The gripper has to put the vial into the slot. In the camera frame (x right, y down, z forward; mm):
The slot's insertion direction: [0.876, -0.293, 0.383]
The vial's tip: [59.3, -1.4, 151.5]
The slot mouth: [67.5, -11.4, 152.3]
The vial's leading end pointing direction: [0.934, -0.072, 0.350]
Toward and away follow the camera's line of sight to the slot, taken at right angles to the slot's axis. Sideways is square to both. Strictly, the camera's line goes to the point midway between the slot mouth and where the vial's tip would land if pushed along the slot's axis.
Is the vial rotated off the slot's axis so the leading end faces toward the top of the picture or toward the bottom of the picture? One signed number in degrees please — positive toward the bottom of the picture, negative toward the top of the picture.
+13
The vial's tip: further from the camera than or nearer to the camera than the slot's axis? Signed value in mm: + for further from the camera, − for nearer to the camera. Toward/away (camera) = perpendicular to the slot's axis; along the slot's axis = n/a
+4
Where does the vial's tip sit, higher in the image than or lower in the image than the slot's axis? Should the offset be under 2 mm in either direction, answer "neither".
Lower
